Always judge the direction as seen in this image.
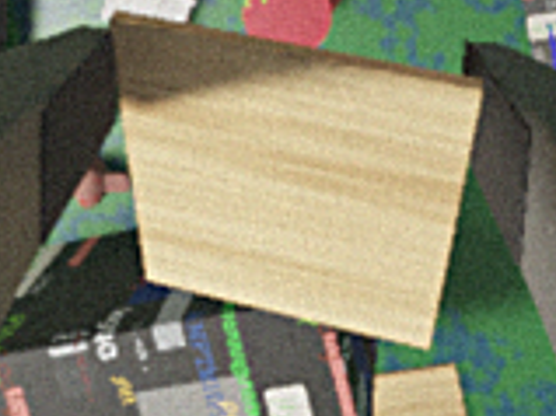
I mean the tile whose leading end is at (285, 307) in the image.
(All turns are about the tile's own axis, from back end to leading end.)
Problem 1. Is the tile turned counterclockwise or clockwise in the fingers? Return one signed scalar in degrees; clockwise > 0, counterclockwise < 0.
13
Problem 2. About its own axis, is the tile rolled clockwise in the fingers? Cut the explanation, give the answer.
Yes
